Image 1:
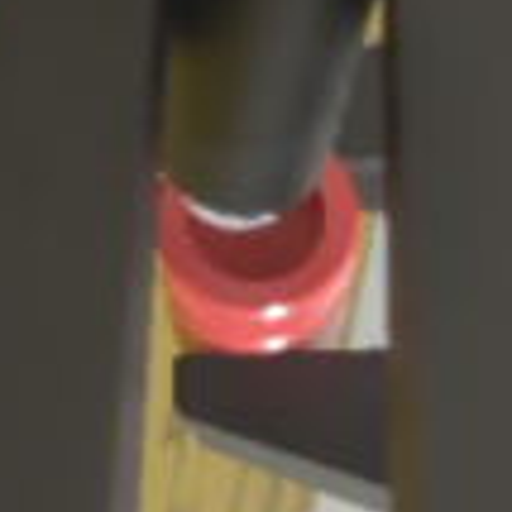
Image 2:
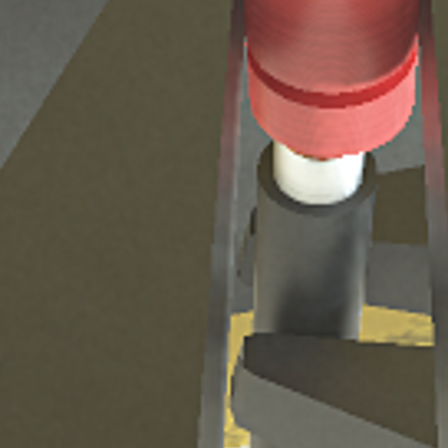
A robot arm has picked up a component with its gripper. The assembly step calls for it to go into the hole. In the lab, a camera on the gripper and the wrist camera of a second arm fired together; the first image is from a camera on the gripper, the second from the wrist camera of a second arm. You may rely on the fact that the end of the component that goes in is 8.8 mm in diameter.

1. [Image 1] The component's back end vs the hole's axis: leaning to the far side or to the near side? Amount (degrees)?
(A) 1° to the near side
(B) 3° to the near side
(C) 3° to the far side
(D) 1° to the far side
C
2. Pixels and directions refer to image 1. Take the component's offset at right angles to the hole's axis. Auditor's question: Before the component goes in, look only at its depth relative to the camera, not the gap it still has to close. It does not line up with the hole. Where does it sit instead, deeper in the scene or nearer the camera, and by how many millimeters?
Deeper in the scene, 1.1 mm
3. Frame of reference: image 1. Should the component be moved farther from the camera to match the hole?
No
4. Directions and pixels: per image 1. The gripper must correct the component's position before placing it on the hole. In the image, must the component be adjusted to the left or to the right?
To the right
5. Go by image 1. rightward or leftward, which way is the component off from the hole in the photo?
leftward
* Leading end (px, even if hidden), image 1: [236, 169]
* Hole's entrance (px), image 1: [256, 214]
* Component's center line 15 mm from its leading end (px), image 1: [255, 73]
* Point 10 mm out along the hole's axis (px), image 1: [256, 165]
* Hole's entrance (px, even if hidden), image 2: [331, 94]
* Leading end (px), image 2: [320, 127]
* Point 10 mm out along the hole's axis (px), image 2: [331, 163]
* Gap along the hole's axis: 6.4 mm
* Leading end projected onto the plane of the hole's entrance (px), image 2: [320, 82]
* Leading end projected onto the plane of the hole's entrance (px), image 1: [237, 200]
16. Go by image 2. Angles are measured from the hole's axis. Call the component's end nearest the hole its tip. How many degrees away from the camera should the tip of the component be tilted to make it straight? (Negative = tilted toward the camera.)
-5°
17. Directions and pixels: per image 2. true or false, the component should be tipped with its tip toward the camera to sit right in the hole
true
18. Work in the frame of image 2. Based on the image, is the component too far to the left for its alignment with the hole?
Yes
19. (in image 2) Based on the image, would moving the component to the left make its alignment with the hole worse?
Yes
